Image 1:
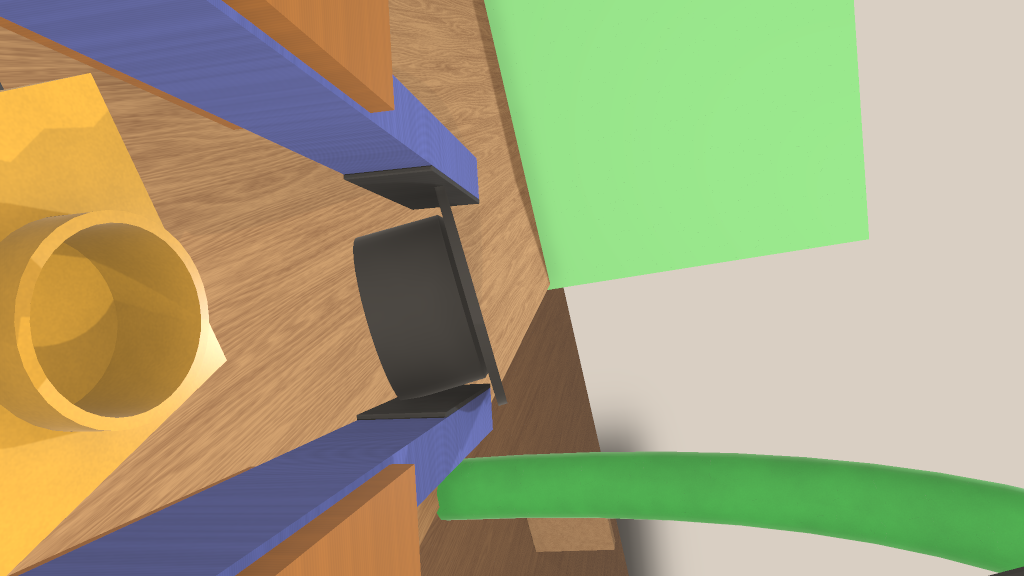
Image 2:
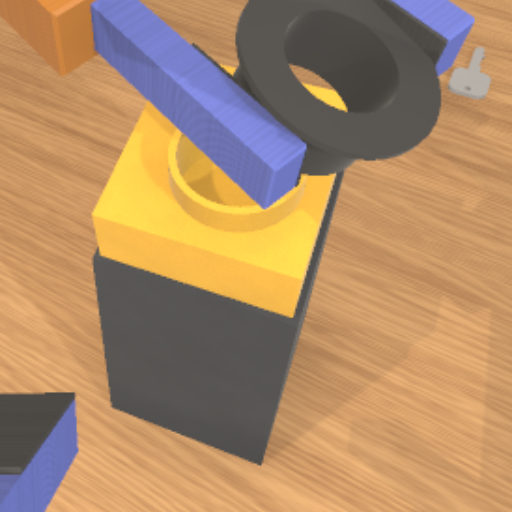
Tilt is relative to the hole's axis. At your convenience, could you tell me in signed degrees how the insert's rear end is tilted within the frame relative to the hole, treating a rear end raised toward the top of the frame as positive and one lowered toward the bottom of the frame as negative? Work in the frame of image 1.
+12.7°

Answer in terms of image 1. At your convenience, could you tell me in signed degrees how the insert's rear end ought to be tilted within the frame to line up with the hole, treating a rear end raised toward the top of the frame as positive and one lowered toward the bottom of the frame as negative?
-12.7°

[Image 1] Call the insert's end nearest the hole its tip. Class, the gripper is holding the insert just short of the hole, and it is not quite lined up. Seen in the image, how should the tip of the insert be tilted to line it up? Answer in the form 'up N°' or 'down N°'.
up 12.7°

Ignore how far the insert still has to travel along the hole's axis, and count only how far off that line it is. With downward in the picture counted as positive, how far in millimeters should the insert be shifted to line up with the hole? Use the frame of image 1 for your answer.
-3.4 mm

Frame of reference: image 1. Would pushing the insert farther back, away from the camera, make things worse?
Yes

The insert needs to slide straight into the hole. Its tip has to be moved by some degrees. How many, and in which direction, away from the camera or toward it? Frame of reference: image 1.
17.5 degrees, away from the camera.

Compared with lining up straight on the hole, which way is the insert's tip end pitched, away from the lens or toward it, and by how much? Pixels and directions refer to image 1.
Toward the lens, 17.5°
